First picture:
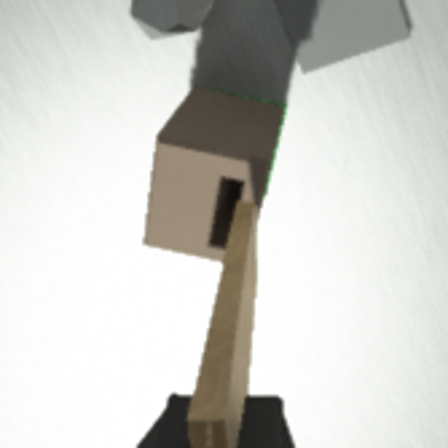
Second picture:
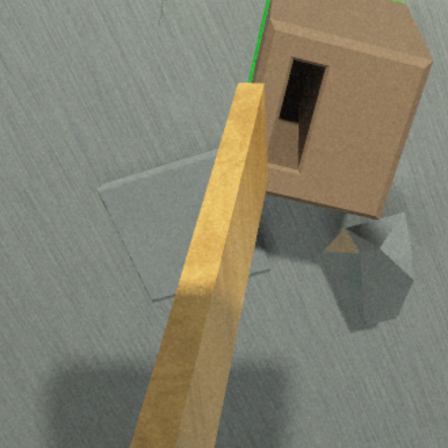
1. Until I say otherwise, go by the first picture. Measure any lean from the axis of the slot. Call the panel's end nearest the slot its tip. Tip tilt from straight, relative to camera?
11° away from the camera.
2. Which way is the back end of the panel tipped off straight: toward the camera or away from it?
The back end is tipped toward the camera.
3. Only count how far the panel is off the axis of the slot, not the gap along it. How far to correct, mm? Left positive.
7.9 mm
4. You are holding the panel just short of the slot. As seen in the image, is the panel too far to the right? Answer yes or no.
Yes
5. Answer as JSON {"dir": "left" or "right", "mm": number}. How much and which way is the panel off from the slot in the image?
{"dir": "right", "mm": 7.9}
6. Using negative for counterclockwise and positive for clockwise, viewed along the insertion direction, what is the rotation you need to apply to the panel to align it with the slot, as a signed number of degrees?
+14°
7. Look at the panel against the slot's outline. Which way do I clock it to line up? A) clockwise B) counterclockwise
A
